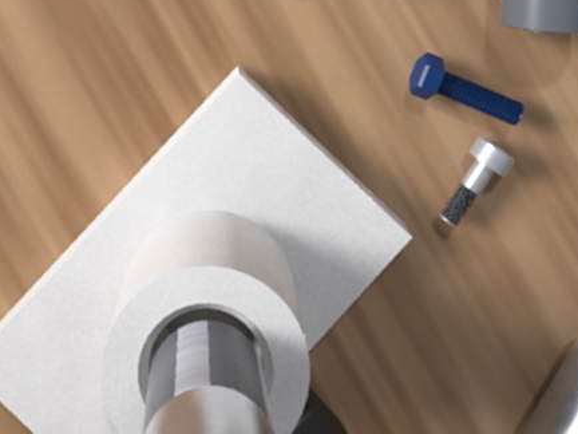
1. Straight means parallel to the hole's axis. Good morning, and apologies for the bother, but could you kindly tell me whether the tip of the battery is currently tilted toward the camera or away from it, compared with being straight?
Away
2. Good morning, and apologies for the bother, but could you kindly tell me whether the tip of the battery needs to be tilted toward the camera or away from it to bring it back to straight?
Toward
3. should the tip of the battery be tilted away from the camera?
no
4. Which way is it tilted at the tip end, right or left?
left
